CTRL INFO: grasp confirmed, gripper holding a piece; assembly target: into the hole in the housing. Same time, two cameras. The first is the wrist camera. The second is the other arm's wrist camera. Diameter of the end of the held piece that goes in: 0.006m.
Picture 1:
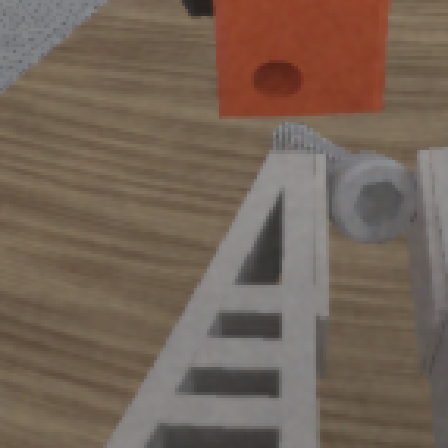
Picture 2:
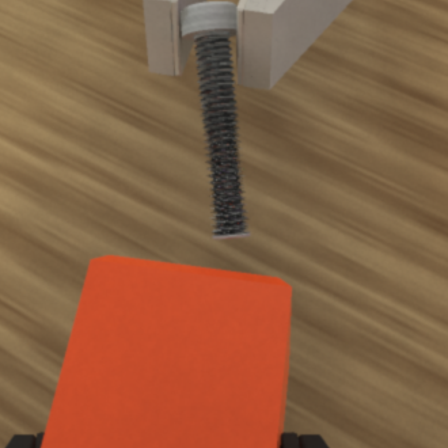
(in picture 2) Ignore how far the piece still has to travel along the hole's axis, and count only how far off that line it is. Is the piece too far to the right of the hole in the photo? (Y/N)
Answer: N

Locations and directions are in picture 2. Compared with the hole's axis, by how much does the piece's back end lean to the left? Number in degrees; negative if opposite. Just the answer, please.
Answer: 14

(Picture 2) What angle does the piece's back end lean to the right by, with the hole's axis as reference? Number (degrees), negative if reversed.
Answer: -14

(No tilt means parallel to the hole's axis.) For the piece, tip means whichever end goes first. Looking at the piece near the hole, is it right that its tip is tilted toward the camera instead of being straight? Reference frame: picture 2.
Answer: No
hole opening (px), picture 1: [277, 80]
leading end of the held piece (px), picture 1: [291, 141]
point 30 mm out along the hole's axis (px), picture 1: [289, 229]
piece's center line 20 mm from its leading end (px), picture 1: [334, 172]
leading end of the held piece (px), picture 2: [231, 237]
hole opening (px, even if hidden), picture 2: [227, 320]
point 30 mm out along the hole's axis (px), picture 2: [253, 139]
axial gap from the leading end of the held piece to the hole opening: 12.9 mm
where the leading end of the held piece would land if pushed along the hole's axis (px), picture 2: [218, 321]
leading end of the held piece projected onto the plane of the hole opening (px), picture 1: [285, 83]

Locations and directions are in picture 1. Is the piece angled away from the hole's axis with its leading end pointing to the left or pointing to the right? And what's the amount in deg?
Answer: 13 degrees left
